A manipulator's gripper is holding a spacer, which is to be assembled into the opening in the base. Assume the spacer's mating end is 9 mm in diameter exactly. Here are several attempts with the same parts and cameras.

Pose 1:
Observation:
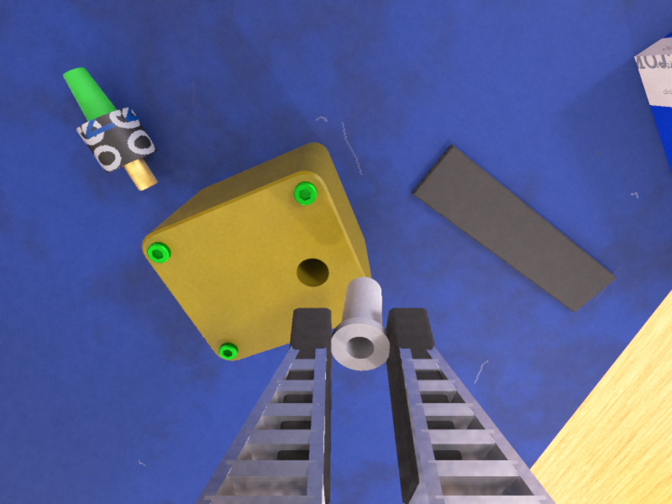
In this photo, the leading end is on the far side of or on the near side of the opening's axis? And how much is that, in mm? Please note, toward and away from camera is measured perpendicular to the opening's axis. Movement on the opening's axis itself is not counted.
1.0 mm to the near side
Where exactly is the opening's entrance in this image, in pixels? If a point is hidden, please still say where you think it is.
[312, 272]

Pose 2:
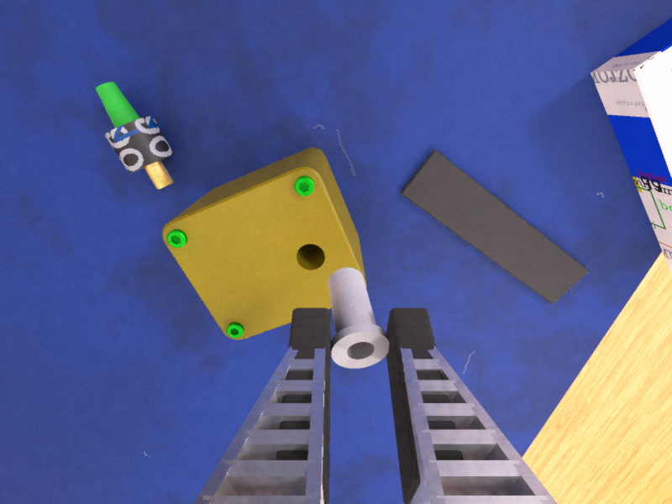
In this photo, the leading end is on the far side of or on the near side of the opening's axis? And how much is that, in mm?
6.4 mm to the near side
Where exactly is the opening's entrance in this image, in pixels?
[310, 257]
